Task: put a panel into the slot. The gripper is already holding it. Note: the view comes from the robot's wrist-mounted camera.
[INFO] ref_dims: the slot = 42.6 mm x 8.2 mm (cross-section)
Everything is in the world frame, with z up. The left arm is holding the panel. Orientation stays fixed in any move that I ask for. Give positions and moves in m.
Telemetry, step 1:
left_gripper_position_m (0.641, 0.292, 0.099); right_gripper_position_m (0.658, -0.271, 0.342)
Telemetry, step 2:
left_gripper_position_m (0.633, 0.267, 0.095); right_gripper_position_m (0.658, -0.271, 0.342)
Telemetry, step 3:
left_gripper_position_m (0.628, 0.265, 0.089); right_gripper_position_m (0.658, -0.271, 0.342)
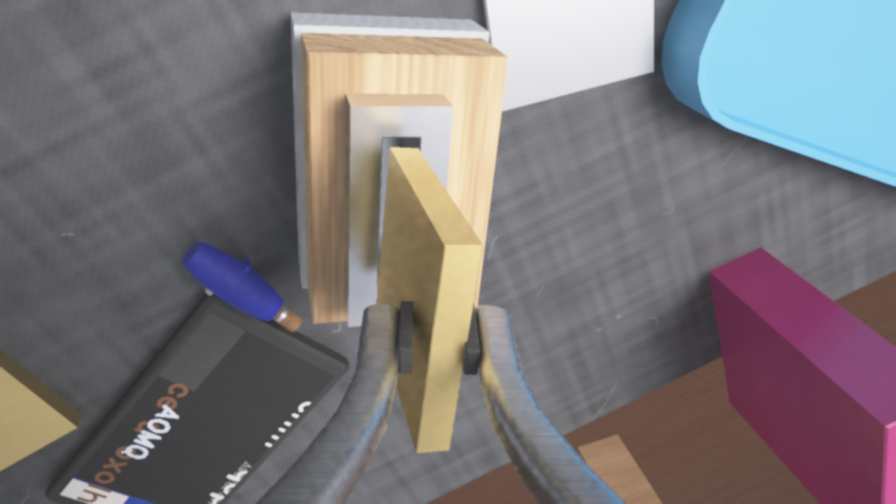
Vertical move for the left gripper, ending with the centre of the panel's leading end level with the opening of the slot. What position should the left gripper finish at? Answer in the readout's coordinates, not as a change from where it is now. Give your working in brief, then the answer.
Now at (0.628, 0.265, 0.089)
Move by (0.000, 0.000, -0.009)
x: 0.628 + 0.000 = 0.628
y: 0.265 + 0.000 = 0.265
z: 0.089 - 0.009 = 0.080
Answer: (0.628, 0.265, 0.080)
